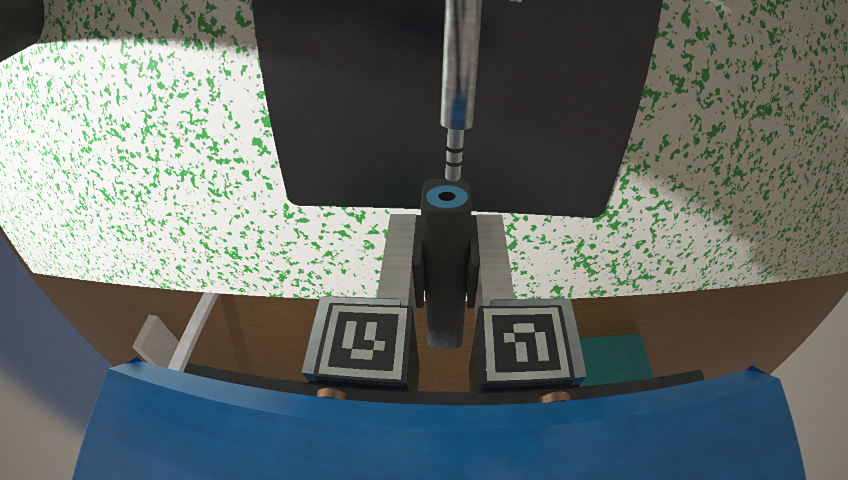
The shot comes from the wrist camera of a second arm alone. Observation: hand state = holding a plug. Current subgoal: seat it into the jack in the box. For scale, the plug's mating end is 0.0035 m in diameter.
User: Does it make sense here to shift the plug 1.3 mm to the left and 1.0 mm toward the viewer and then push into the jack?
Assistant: No. Tilt the plug's tail end 3.0 degrees to the left, pivoting on its tip. Then make that move, and push it straight in.
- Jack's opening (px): (447, 196)
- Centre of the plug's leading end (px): (452, 179)
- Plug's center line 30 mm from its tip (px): (461, 50)
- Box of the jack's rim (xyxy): [438, 191, 455, 201]
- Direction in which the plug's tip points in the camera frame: [-0.02, 0.75, 0.66]
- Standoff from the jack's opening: 4.2 mm
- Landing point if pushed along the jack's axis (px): (452, 194)
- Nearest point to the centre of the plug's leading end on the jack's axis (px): (447, 181)
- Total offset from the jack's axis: 1.6 mm
